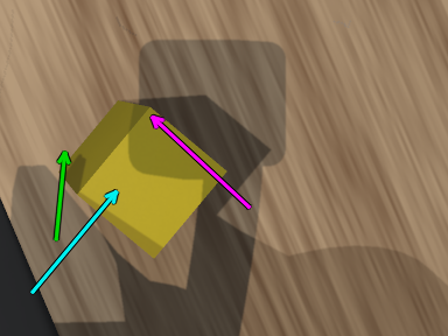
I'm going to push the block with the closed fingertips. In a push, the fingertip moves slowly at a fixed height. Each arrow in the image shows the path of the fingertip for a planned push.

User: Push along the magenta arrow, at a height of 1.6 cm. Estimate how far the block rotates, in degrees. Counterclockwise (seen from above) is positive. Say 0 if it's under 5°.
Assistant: 31
